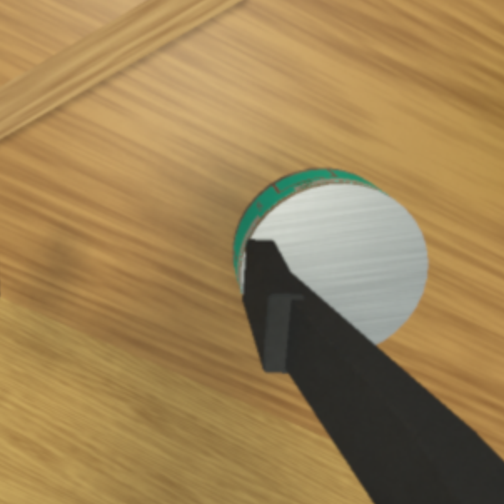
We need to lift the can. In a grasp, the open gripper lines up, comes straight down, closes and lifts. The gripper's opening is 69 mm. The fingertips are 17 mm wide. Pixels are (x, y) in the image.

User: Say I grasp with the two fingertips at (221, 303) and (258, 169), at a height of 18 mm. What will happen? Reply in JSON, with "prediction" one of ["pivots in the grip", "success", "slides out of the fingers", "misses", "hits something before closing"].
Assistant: {"prediction": "slides out of the fingers"}
